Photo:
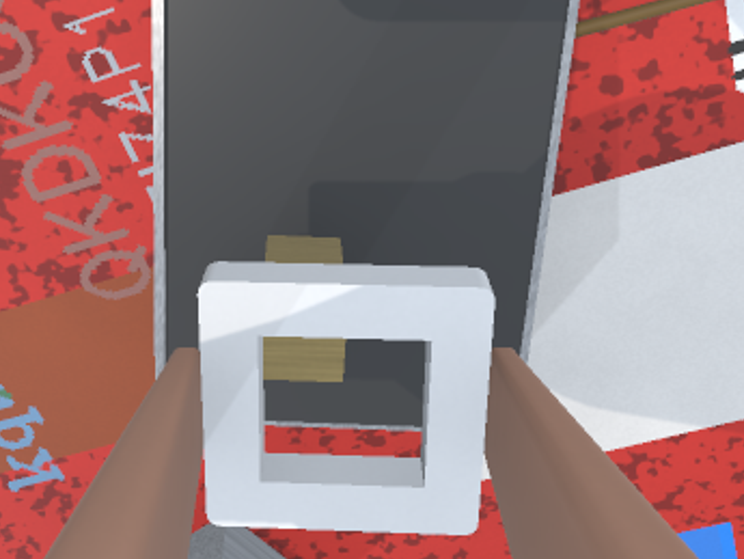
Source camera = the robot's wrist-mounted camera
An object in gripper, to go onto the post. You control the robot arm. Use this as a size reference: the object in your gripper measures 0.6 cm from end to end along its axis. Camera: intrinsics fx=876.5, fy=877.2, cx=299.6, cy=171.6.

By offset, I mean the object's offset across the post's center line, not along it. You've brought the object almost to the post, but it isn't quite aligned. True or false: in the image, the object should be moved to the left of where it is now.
True
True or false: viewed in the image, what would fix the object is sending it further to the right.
False
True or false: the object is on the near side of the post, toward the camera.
False
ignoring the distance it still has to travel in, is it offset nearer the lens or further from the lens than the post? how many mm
further from the lens, 0.8 mm
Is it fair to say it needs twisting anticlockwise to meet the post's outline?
No
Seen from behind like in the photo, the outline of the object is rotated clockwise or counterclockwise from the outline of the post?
counterclockwise
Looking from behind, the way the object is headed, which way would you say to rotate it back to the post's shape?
Clockwise.
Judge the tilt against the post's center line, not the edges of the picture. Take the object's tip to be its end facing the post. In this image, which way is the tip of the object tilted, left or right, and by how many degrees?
Right, 3 degrees
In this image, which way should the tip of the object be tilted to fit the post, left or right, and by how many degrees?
Left, 3 degrees
